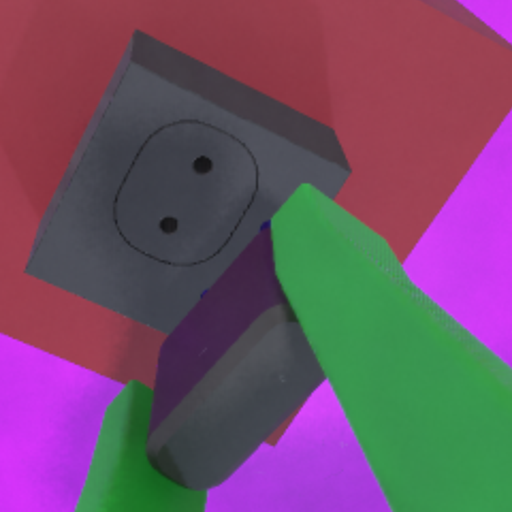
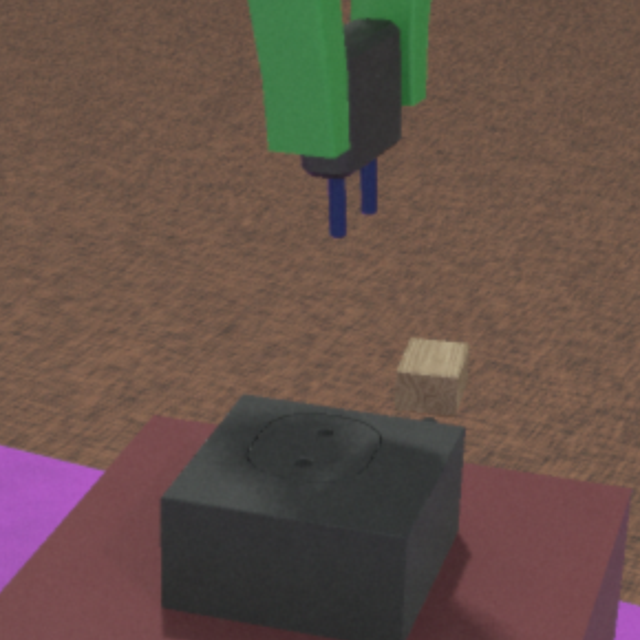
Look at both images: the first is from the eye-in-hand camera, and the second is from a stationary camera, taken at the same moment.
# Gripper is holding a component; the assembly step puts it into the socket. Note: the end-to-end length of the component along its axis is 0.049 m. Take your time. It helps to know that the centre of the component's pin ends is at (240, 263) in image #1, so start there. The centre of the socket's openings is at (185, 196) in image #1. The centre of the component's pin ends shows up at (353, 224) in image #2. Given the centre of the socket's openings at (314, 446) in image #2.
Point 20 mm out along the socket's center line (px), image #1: (185, 230)
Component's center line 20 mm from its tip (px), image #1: (241, 314)
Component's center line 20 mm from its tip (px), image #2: (352, 148)
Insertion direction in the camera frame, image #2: [-0.02, 0.89, 0.45]
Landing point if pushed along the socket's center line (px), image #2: (345, 426)
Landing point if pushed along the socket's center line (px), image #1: (227, 157)
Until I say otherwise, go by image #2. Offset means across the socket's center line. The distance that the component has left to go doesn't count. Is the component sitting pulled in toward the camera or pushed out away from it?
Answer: Pushed out away from the camera, 13 mm.
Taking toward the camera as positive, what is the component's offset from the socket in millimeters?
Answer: -13 mm
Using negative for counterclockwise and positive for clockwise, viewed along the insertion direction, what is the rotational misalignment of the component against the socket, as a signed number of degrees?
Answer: +9°
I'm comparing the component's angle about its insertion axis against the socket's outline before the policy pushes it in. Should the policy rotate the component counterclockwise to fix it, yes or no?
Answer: Yes.
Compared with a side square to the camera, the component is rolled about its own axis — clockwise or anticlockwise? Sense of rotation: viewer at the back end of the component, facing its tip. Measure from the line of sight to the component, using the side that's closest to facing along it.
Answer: Clockwise
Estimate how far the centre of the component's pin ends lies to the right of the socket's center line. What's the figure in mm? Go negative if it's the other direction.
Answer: +8
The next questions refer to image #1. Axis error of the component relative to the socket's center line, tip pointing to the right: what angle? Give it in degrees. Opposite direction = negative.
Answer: +3
